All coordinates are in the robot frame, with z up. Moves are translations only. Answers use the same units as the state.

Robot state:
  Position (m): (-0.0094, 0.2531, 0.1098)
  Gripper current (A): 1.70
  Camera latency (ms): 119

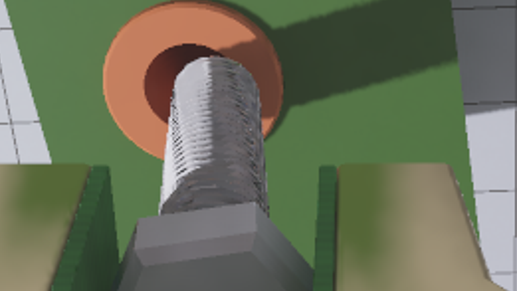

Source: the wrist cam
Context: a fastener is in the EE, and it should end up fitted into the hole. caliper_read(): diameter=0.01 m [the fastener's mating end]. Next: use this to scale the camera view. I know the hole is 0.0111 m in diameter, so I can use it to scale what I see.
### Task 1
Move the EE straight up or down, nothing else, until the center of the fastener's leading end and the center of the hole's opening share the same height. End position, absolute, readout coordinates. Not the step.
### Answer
(-0.0094, 0.2531, 0.1080)
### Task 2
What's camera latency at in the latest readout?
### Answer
119 ms
